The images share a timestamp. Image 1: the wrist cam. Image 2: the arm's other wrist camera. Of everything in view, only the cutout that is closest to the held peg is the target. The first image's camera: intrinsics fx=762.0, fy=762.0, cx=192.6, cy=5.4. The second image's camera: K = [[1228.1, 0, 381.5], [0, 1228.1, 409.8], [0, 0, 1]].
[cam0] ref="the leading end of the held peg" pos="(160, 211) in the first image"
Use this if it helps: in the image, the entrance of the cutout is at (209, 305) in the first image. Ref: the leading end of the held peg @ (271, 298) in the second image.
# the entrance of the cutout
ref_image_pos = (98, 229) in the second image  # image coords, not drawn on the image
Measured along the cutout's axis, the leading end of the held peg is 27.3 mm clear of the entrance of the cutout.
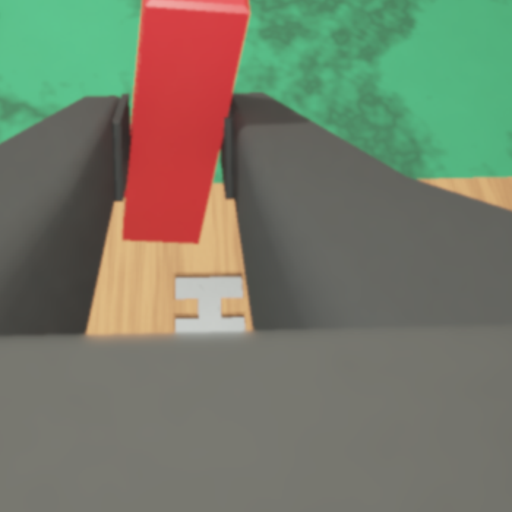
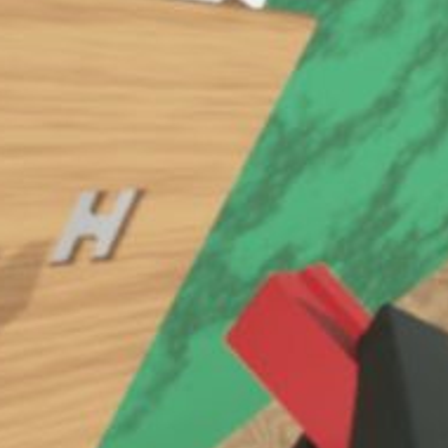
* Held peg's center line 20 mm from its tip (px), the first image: (172, 136)
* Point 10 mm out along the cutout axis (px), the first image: (209, 280)
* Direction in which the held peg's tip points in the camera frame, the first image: [-0.12, 0.75, 0.66]
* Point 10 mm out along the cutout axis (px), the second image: (144, 272)
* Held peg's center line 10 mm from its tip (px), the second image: (319, 351)
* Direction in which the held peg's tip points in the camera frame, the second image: [-0.66, -0.72, 0.19]
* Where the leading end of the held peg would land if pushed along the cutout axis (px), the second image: (139, 180)
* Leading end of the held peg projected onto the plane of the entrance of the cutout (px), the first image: (166, 287)
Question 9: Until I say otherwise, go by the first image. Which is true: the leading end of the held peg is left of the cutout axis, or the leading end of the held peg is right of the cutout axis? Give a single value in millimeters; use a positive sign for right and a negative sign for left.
-8.2
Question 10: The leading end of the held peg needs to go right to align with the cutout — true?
Yes
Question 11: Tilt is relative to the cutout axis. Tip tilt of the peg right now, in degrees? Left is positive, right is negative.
+7°
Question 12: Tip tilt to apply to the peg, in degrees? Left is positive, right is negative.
-7°
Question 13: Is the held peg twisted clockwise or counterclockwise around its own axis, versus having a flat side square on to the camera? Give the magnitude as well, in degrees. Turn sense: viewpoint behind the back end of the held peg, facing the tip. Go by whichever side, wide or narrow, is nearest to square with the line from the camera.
7° counterclockwise
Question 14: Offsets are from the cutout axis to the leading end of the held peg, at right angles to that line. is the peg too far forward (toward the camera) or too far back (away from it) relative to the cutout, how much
too far back, 4.1 mm
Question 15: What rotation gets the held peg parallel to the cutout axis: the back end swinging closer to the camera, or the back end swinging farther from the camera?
Closer
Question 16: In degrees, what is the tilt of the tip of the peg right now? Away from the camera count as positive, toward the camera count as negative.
-2°
